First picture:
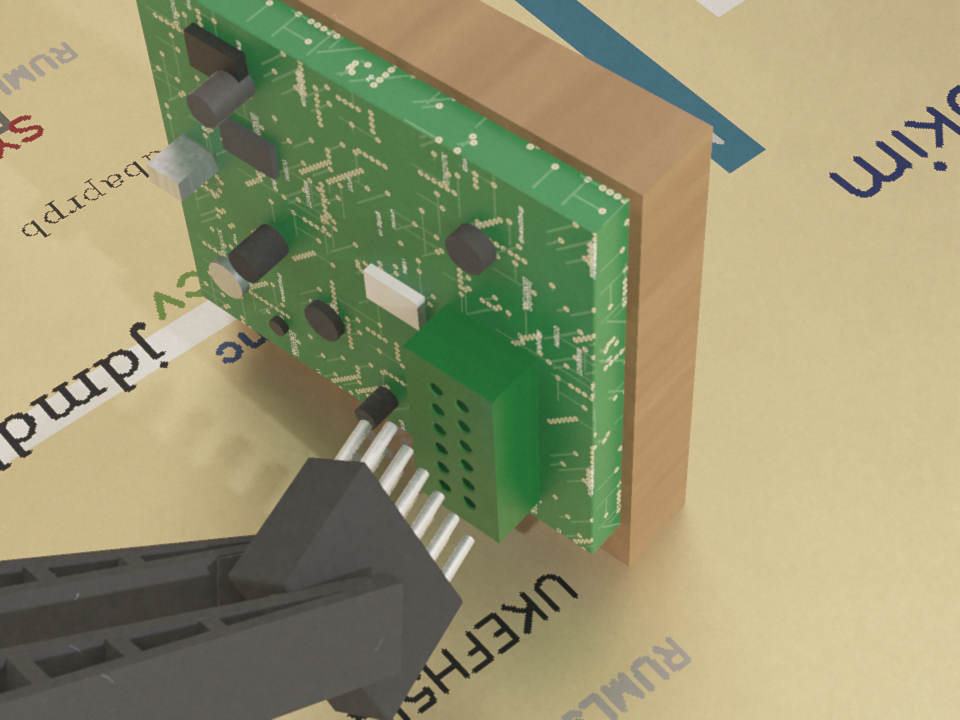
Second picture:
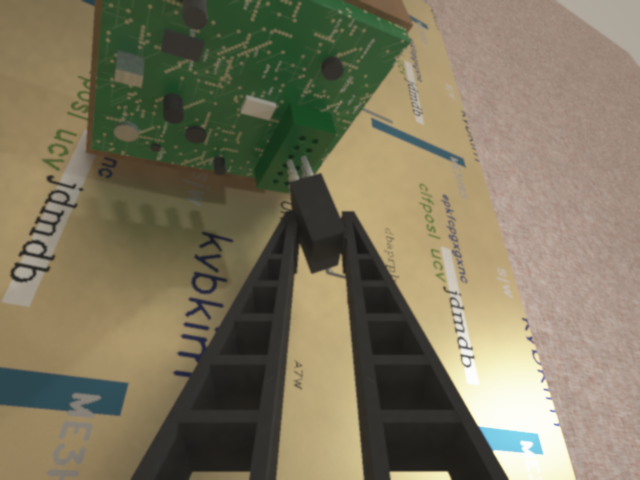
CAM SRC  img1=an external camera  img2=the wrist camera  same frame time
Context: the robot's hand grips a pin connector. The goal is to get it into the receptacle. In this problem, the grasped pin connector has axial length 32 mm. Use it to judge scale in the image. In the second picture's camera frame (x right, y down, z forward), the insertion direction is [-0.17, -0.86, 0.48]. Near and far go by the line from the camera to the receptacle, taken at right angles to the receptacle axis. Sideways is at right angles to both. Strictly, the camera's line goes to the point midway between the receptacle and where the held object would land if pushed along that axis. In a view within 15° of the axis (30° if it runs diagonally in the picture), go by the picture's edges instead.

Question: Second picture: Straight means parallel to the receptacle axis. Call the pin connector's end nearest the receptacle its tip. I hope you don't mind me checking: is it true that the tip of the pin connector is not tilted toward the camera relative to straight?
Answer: No
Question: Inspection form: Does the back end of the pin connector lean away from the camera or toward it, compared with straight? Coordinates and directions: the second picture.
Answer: The back end leans 6.4° away from the camera.
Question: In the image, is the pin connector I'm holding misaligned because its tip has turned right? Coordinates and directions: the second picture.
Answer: No
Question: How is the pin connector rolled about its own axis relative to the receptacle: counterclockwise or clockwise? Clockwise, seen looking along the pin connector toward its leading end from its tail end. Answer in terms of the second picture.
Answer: counterclockwise
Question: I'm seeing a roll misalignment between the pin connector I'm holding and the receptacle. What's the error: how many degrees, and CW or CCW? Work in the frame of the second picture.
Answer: 27.3° CCW
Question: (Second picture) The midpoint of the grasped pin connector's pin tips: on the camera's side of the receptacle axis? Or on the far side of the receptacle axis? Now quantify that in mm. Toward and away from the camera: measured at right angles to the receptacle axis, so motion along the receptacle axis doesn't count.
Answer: 0 mm
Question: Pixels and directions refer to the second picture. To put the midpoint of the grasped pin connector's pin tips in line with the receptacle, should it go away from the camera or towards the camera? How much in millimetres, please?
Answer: 0 mm
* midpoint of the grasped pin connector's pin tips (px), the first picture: (418, 482)
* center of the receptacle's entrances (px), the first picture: (452, 448)
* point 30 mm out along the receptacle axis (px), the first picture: (320, 581)
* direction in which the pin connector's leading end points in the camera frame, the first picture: [0.46, -0.72, 0.52]
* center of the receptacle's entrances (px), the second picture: (294, 163)
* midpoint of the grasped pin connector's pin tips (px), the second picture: (297, 179)
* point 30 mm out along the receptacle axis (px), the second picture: (306, 229)
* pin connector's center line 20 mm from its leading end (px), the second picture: (315, 224)
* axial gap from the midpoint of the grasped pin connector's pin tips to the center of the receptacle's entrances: 8 mm
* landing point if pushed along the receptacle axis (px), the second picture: (294, 163)
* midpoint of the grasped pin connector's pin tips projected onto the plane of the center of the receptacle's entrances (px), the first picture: (452, 448)
